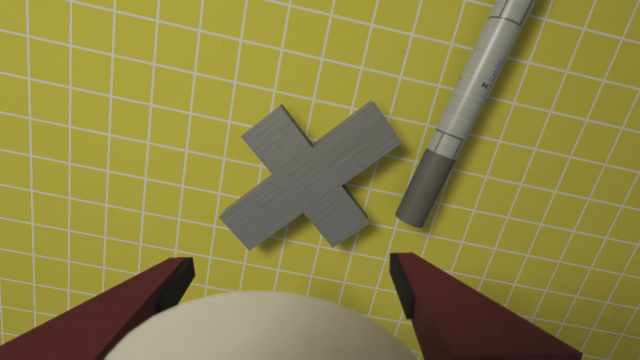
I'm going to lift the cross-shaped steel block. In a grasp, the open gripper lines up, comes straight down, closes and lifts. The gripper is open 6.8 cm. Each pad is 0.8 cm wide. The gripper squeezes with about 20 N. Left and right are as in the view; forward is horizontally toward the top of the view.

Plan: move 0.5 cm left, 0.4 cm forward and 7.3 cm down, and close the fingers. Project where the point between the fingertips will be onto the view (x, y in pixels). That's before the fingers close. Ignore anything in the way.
[293, 188]

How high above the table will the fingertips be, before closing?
0.4 cm

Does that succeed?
Yes

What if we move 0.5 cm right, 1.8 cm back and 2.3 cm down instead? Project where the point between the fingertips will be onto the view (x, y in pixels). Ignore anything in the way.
[308, 273]

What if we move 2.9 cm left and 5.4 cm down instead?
[242, 207]

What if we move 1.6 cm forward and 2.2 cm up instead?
[284, 255]

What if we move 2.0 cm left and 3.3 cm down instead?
[251, 225]

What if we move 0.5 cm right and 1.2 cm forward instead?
[304, 231]

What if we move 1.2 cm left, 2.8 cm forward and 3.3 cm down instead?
[268, 162]

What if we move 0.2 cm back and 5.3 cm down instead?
[299, 212]
